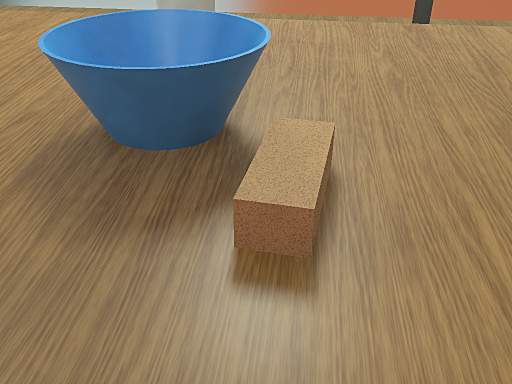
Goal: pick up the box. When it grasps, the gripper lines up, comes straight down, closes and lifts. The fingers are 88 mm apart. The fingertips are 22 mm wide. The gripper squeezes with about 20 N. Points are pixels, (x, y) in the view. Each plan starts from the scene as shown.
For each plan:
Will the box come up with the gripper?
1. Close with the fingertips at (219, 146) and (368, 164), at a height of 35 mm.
No
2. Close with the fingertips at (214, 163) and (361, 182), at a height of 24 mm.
Yes
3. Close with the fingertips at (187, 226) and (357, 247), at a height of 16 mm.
Yes
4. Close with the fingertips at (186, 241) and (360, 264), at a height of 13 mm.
No
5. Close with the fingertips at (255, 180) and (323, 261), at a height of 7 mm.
No
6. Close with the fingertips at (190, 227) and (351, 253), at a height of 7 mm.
Yes
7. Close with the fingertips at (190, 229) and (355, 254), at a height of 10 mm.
Yes
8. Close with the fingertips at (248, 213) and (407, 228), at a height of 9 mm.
No
